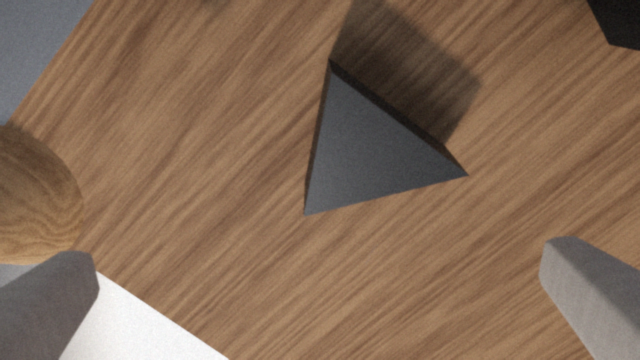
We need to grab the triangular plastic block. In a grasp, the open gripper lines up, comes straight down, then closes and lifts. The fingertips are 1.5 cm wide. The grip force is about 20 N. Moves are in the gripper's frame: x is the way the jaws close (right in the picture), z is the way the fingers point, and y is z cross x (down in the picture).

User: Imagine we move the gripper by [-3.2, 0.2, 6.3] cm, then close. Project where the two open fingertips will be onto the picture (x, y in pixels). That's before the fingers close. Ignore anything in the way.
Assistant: [83, 182] and [377, 174]

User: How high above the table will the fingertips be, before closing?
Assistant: 1.2 cm

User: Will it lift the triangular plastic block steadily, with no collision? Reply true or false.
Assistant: false

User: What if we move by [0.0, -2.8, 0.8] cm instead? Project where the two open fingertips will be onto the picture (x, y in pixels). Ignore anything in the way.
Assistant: [85, 155] and [545, 143]

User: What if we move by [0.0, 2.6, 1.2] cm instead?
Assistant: [132, 323] and [508, 312]

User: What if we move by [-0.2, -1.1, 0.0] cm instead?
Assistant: [77, 233] and [540, 220]

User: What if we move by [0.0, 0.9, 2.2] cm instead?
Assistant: [134, 256] and [503, 245]

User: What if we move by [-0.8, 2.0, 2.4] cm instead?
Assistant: [116, 282] and [469, 271]

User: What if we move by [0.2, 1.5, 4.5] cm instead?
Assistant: [165, 235] and [480, 226]

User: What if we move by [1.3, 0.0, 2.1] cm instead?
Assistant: [171, 228] and [550, 217]
